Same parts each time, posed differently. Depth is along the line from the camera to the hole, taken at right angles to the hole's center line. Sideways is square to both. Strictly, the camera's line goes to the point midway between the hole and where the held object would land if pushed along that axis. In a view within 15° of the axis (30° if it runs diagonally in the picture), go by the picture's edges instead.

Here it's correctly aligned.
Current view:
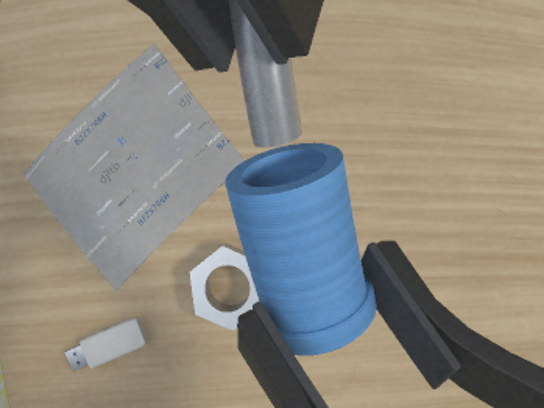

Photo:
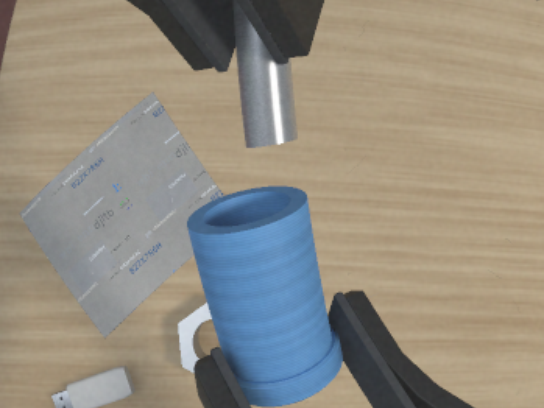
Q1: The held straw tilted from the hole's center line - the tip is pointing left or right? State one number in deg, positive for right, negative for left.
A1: -1
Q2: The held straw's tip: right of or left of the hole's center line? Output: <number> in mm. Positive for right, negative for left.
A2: 6.6
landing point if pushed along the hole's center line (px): (280,202)

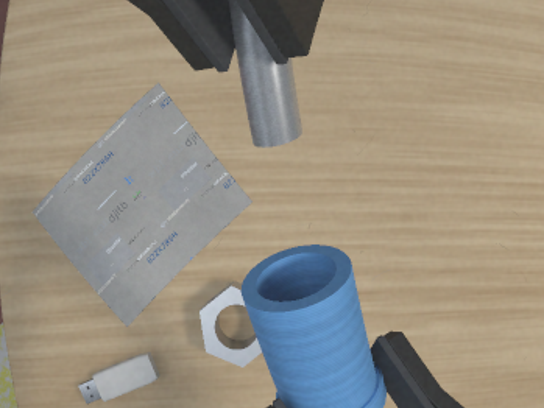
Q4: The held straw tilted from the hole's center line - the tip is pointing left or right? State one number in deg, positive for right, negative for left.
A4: 0
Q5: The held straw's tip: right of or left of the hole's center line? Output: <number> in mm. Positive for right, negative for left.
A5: 2.6
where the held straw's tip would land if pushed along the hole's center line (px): (304,260)

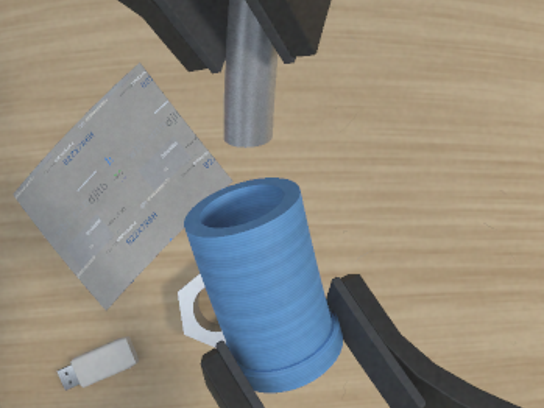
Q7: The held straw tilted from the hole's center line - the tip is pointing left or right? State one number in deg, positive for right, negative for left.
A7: -12
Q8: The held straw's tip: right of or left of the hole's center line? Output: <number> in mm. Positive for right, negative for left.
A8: 4.4
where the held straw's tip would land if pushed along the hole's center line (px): (259,188)

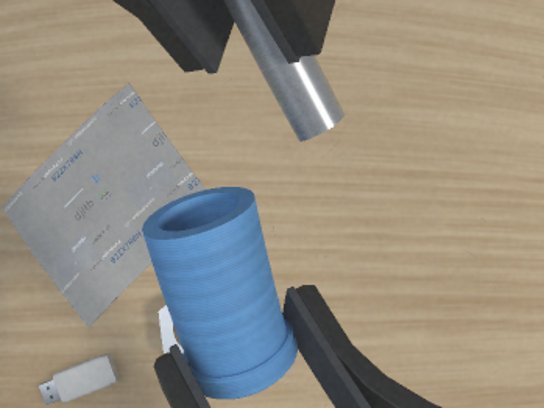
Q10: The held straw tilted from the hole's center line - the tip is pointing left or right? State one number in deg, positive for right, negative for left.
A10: 20
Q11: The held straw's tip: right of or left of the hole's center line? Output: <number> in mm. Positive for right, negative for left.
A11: 26.4
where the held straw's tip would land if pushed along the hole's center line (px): (330,188)

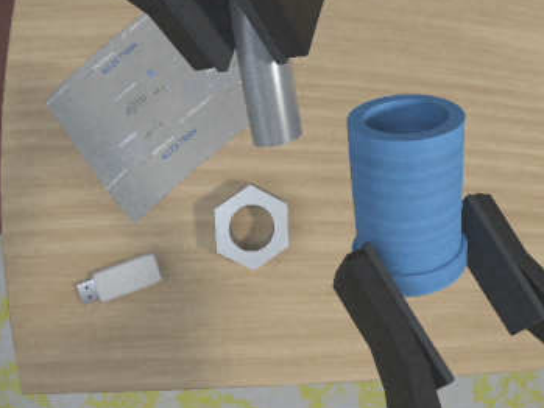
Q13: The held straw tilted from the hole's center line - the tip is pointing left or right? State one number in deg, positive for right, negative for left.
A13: 3
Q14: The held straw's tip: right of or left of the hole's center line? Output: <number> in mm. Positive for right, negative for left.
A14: -25.2
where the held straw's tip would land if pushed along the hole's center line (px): (278,140)

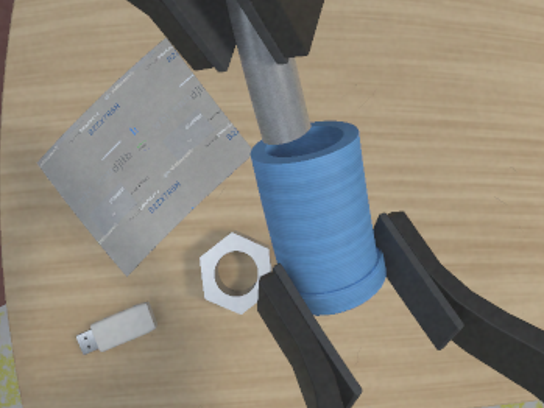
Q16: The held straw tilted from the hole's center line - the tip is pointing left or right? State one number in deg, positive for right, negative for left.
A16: 5
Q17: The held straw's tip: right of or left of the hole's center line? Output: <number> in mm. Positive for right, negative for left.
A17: -3.2
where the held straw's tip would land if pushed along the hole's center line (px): (292,161)

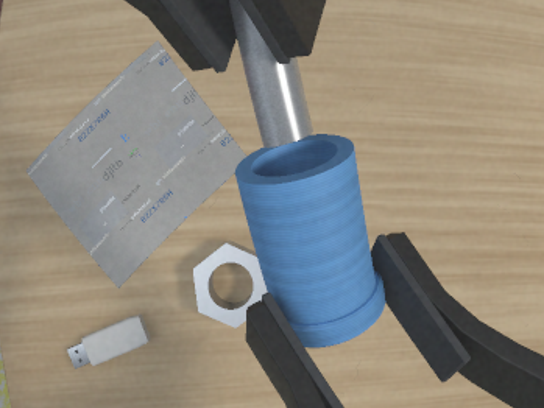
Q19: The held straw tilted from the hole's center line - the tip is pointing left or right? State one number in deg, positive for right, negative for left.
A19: 4
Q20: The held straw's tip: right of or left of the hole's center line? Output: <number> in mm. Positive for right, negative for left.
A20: -0.4
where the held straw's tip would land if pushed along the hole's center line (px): (292,162)
